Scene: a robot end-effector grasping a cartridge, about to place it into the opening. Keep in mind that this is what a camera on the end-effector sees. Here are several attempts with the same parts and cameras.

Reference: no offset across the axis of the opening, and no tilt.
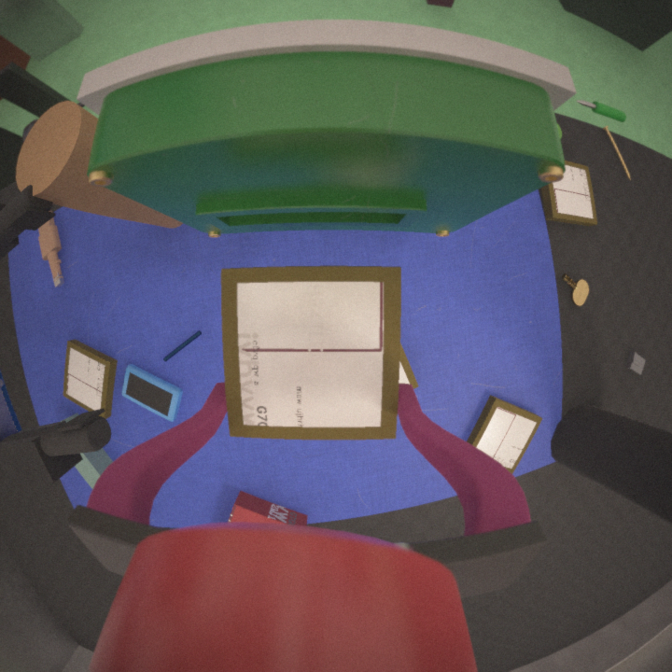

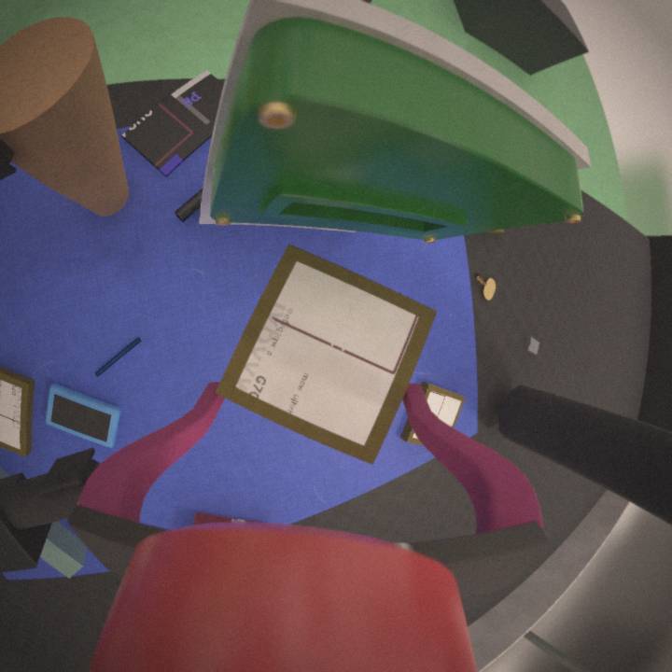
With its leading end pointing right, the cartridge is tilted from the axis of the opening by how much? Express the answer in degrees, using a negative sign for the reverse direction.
22.5
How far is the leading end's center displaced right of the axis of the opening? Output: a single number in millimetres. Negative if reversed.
-3.3
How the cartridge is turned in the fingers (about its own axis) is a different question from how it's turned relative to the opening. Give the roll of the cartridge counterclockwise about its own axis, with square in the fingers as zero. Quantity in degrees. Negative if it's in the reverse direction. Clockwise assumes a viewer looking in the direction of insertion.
-3.6
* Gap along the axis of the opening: 21.3 mm

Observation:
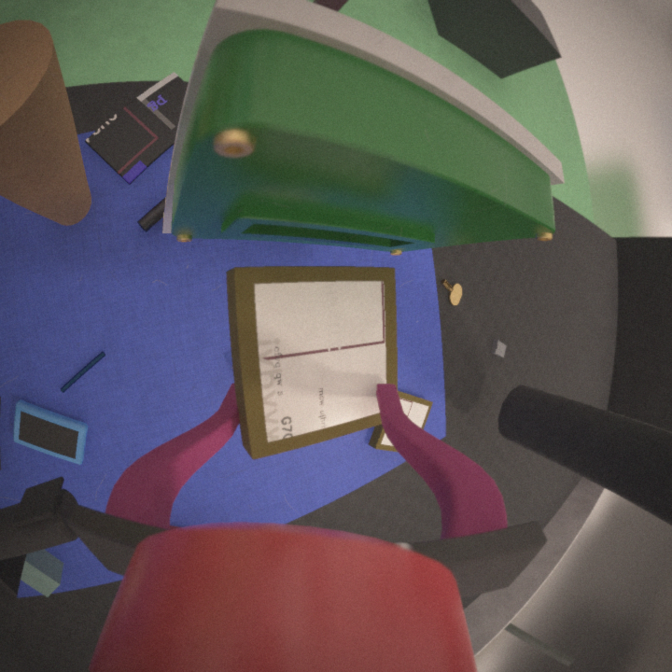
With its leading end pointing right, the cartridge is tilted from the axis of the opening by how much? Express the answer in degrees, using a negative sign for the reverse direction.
-2.5
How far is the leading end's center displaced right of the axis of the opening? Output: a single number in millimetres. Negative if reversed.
-6.1
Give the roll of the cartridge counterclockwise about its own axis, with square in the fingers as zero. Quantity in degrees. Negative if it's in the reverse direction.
-31.0
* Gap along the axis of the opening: 10.6 mm

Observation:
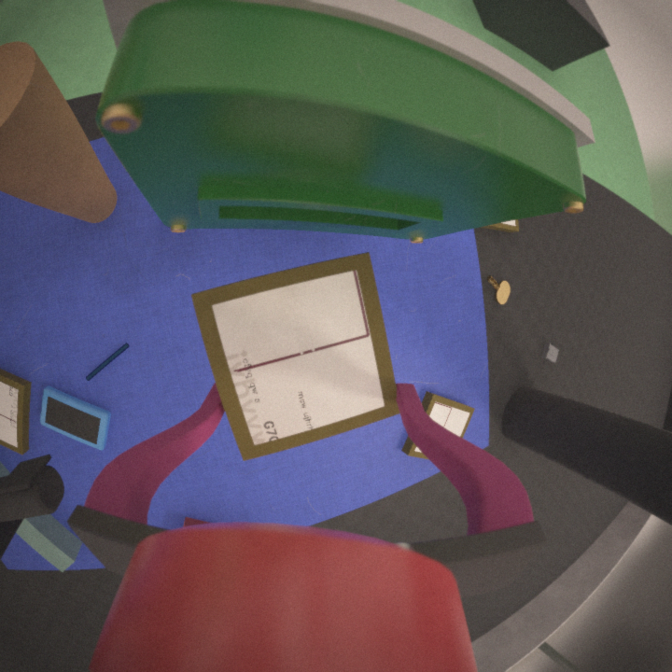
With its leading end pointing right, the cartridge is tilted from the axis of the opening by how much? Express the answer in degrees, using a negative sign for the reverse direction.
-13.0
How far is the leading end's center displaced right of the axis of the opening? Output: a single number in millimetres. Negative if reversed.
-12.8
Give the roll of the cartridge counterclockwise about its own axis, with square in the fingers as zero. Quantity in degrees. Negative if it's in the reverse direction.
-13.8
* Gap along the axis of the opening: 15.7 mm

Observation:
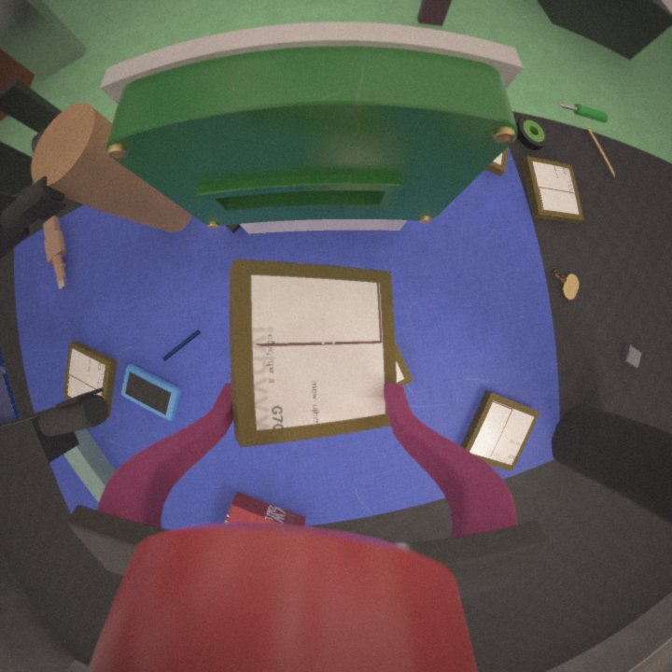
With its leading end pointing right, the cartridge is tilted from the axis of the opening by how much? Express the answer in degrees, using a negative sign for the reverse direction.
-0.9
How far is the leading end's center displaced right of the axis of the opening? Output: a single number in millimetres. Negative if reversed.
4.9
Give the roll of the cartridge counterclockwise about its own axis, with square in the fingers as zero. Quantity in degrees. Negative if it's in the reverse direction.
-25.4
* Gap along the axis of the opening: 26.5 mm

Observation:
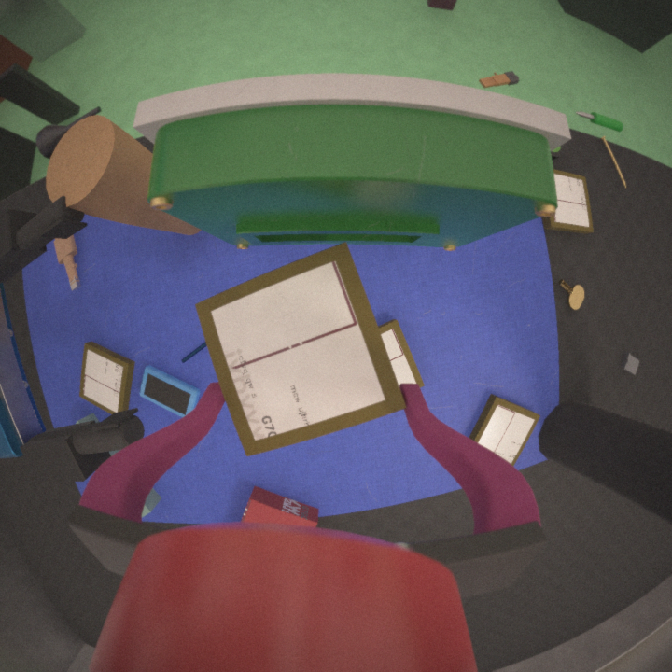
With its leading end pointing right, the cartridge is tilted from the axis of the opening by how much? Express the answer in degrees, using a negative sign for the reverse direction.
-18.6
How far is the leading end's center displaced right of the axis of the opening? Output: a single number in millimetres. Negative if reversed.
-24.2
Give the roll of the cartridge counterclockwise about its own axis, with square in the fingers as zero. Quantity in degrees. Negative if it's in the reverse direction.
6.8
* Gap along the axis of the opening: 14.8 mm

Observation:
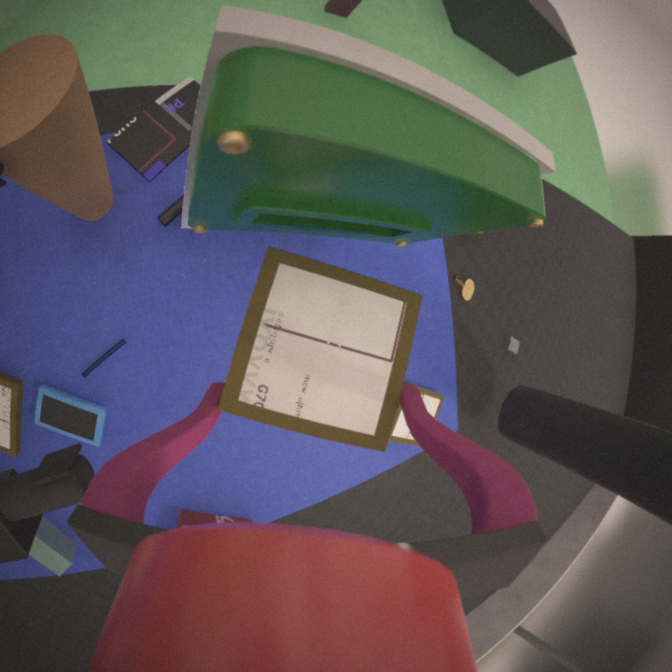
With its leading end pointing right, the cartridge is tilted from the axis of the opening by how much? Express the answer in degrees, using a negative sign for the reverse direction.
14.6
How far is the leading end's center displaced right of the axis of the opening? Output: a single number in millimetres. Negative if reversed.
2.8
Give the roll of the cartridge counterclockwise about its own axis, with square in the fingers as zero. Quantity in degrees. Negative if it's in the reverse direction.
-9.8
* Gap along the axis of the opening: 17.7 mm

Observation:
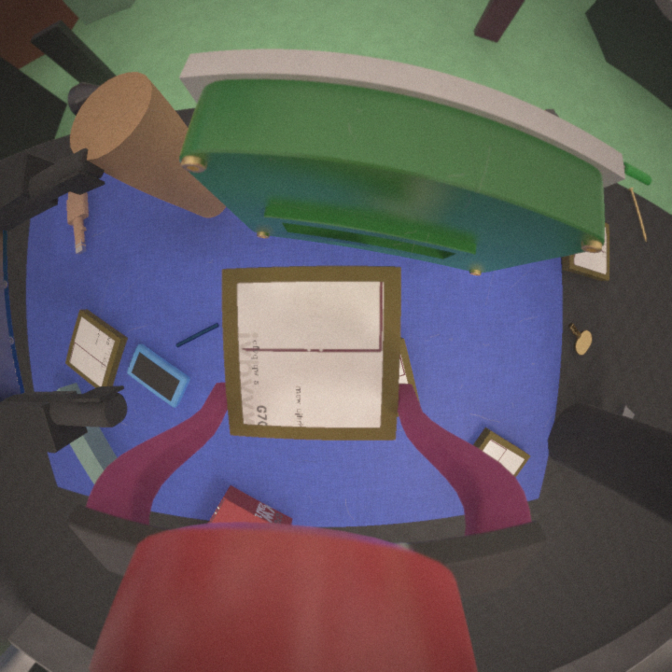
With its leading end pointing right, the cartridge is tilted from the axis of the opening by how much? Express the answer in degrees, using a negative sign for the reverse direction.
-9.1
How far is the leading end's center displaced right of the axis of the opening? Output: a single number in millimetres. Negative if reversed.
-18.0
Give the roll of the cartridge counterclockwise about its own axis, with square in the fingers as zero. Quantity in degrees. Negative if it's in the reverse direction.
2.1
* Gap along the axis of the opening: 13.8 mm
